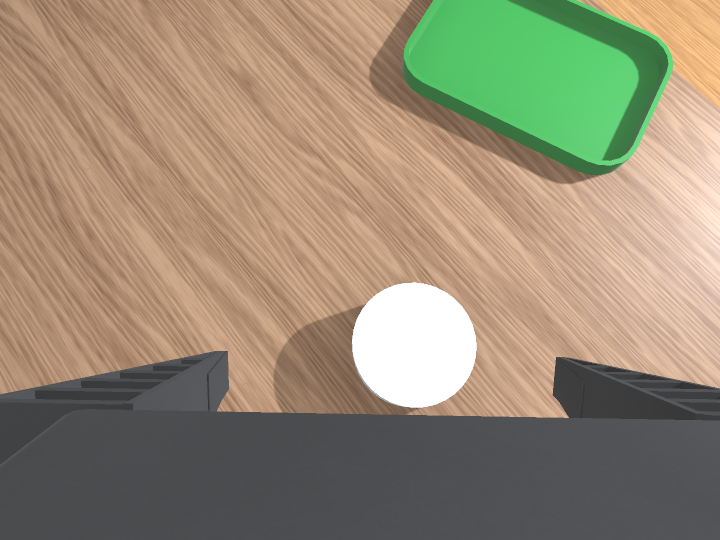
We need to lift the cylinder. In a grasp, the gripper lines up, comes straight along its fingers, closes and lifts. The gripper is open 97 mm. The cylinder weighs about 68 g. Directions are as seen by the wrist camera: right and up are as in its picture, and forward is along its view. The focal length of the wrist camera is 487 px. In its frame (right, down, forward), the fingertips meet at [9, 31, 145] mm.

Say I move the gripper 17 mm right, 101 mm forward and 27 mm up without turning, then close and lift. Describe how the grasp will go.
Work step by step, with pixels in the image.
Open fingertips: [315, 274] and [507, 278]
Their height above the table: 34 mm
Way in: clear.
Between the pads: nothing. They close 8 mm short of it.
Answer: The fingers miss it, and close on air.

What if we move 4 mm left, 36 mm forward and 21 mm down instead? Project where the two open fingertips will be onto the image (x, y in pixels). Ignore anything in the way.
[245, 405] and [506, 410]

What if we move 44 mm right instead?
[375, 370] and [700, 376]

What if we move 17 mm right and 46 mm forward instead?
[302, 345] and [549, 350]

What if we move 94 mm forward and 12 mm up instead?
[280, 305] and [477, 309]

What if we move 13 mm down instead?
[228, 413] and [554, 419]

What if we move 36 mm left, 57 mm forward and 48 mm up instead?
[179, 226] and [412, 230]

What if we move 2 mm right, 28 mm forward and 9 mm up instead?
[253, 329] and [527, 334]

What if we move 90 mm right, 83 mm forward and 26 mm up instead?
[468, 278] and [675, 282]
